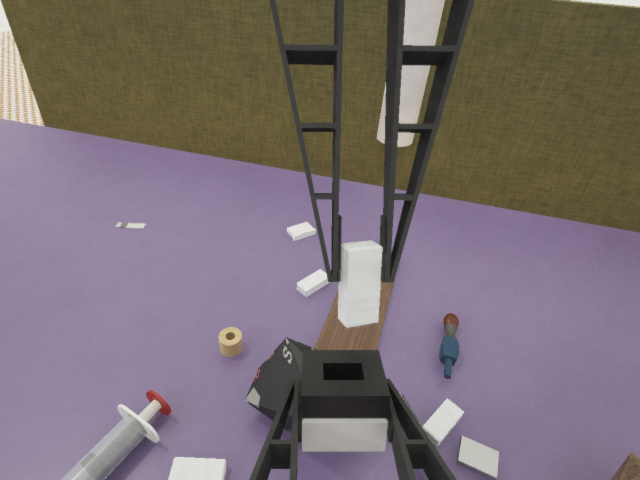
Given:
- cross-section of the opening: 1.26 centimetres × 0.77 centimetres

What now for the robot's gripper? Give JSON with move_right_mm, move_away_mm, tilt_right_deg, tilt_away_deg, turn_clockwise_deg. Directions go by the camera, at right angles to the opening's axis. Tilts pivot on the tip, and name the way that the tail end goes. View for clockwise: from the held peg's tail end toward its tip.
{"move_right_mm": -4.0, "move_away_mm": -17.1, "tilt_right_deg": 0, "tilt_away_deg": -6, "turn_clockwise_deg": 19}

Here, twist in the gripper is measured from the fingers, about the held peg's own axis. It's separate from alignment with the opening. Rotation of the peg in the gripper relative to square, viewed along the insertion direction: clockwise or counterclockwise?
Counterclockwise

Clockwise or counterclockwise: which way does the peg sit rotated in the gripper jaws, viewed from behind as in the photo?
Counterclockwise

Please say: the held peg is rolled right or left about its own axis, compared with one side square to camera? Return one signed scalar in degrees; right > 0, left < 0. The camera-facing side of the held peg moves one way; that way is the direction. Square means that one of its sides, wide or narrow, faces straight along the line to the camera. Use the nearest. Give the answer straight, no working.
27

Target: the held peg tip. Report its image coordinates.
(357, 321)

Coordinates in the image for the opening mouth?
(343, 371)

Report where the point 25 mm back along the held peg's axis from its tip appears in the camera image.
(360, 253)

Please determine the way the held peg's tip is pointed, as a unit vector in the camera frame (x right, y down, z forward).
[-0.01, 0.96, 0.28]

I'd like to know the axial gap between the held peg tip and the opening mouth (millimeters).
7.2 mm

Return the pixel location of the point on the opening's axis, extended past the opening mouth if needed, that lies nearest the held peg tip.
(343, 352)

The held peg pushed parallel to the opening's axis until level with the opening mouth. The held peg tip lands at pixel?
(356, 339)
